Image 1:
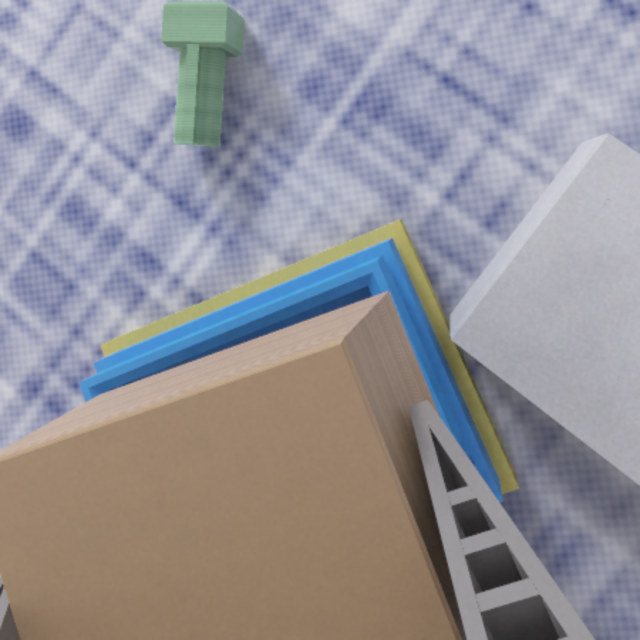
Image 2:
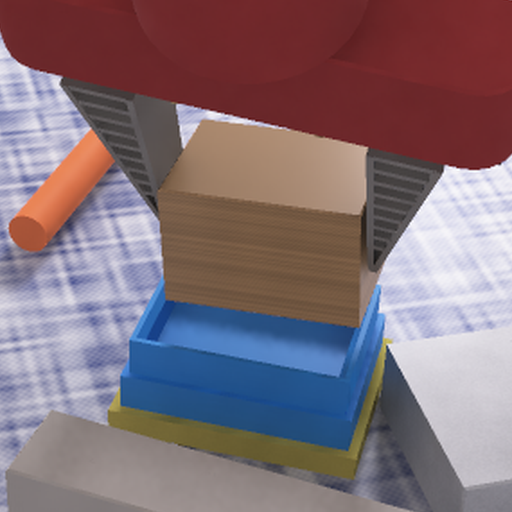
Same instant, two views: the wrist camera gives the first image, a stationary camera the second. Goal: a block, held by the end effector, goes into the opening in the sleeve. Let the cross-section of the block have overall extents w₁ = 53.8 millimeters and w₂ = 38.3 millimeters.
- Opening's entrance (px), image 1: (270, 446)
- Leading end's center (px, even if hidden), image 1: (279, 460)
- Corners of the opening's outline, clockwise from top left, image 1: (101, 394), (366, 287), (461, 506), (176, 601)
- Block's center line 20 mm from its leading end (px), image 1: (238, 512)
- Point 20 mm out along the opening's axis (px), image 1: (241, 488)
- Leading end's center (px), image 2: (280, 275)
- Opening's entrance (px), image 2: (259, 311)
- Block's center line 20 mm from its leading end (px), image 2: (278, 214)
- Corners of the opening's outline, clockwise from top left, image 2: (185, 256), (367, 290), (339, 372), (145, 334)
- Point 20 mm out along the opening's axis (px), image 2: (262, 254)
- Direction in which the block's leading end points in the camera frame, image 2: [0.00, 0.81, 0.59]
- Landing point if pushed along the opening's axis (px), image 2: (277, 314)
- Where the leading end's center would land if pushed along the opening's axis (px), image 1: (295, 434)
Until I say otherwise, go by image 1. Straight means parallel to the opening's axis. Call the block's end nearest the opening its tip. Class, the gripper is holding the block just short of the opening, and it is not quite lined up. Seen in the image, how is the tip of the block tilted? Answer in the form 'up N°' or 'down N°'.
up 2°
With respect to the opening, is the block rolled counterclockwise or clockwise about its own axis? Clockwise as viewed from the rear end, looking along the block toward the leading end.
Clockwise
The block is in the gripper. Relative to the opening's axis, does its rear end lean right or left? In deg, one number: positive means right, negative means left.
-4
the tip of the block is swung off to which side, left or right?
right
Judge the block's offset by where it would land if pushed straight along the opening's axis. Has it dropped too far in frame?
No
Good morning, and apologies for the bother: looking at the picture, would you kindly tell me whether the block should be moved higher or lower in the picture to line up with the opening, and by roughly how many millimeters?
Lower, by 2.5 mm
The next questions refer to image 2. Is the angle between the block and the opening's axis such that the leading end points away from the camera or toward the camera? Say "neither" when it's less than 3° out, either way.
neither
